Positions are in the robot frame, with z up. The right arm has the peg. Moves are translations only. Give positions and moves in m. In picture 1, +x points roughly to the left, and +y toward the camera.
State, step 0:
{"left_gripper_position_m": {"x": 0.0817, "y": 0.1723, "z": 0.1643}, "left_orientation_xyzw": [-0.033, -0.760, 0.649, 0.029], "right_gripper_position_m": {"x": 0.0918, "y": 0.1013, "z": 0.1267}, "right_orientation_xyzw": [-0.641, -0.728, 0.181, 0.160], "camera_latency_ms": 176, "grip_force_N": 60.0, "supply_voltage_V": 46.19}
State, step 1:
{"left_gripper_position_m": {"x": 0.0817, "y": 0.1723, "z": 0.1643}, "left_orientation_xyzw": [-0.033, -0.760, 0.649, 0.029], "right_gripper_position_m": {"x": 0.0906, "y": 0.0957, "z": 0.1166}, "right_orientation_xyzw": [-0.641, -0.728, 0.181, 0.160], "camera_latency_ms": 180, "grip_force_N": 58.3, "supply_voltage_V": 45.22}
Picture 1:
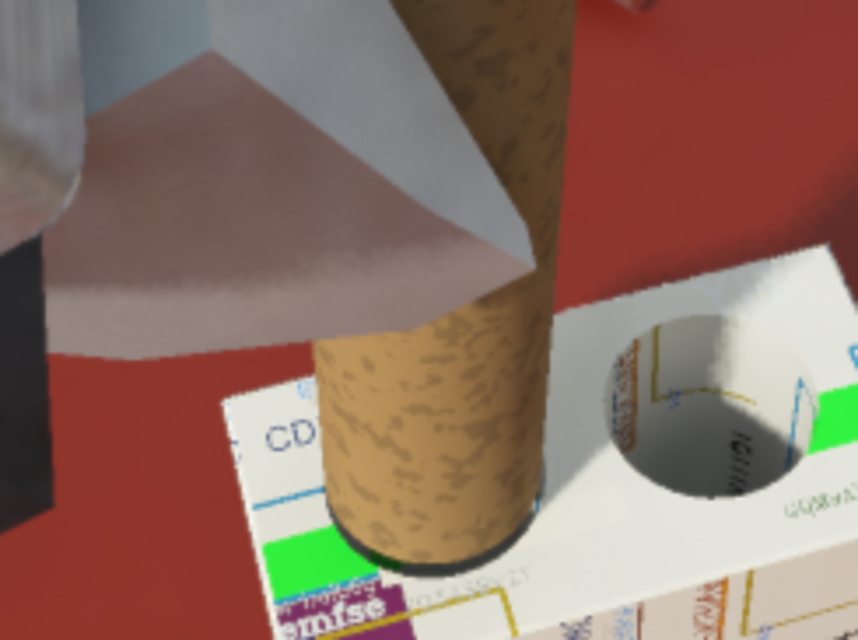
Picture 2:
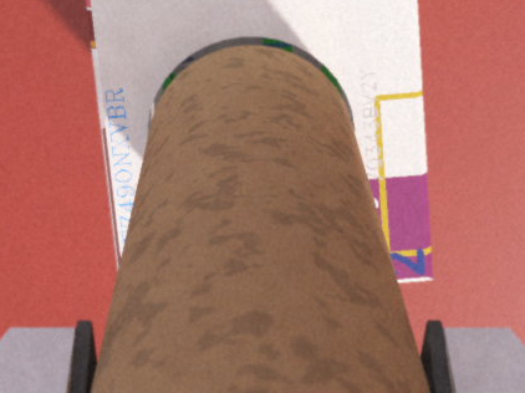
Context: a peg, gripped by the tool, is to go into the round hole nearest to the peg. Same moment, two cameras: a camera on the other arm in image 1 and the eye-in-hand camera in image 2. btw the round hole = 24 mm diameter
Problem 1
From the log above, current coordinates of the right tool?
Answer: {"x": 0.0906, "y": 0.0957, "z": 0.1166}

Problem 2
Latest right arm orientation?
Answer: [-0.641, -0.728, 0.181, 0.160]

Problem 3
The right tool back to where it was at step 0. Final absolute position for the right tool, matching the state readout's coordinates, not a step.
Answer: {"x": 0.0918, "y": 0.1013, "z": 0.1267}

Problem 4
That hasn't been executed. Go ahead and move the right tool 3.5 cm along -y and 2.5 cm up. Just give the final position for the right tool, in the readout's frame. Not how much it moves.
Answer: {"x": 0.0906, "y": 0.0607, "z": 0.1416}

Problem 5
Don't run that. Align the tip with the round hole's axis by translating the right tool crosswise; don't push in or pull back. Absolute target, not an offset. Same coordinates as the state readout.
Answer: {"x": 0.0905, "y": 0.0957, "z": 0.1166}
